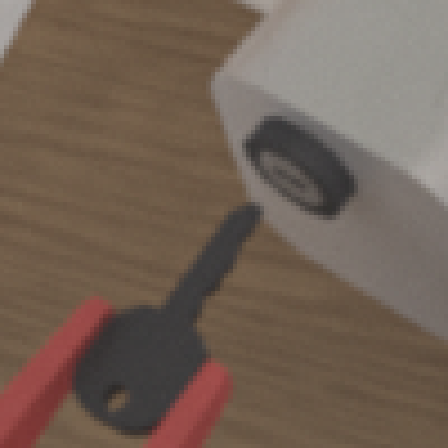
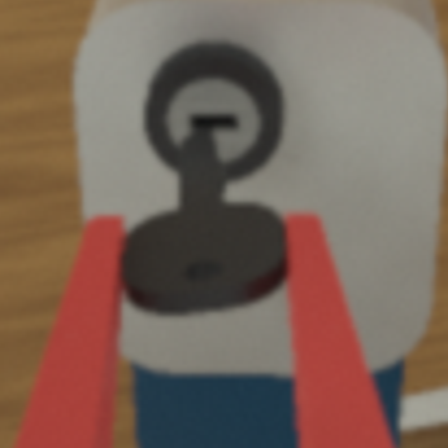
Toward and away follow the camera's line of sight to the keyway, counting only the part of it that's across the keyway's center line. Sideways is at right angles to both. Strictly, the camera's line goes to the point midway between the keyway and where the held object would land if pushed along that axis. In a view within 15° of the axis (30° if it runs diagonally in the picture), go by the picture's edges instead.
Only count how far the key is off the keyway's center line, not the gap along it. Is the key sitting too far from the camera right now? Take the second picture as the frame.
No

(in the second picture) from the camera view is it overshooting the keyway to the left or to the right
to the left

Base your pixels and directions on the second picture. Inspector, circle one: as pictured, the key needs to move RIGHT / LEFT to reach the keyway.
Right

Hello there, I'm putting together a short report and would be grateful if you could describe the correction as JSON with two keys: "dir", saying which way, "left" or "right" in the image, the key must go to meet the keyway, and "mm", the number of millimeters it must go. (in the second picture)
{"dir": "right", "mm": 0.9}

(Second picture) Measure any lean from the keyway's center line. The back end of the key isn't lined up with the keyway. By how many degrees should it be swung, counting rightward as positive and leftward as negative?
-4°

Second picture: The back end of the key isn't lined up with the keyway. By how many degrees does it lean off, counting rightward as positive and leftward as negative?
+4°
